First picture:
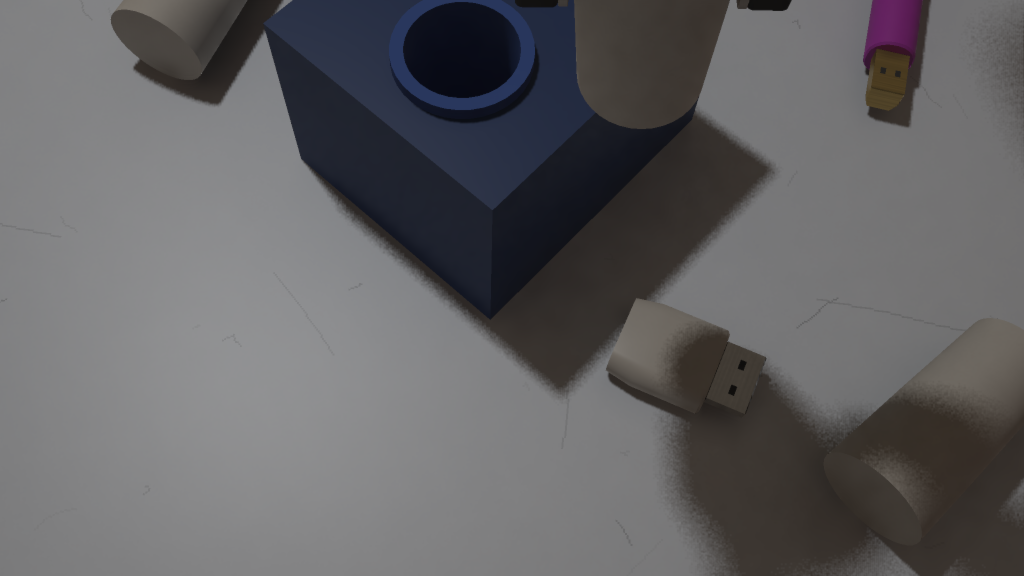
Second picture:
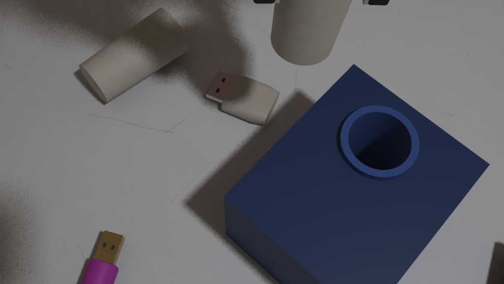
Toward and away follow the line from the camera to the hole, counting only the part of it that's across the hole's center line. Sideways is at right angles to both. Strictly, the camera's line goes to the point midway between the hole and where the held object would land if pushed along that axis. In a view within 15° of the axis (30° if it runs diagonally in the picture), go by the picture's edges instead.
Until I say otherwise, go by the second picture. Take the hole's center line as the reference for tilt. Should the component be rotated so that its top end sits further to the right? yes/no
no

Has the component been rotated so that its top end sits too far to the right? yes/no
yes

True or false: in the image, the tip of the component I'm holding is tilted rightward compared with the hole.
False

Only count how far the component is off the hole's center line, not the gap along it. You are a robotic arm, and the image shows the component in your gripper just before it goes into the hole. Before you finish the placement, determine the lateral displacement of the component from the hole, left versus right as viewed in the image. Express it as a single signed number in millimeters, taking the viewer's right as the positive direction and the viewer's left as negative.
-35.9 mm

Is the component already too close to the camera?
No

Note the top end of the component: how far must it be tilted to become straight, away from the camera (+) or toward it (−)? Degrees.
-5°

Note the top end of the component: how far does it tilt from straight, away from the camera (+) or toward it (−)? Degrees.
5°

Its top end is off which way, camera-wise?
Away from the camera.
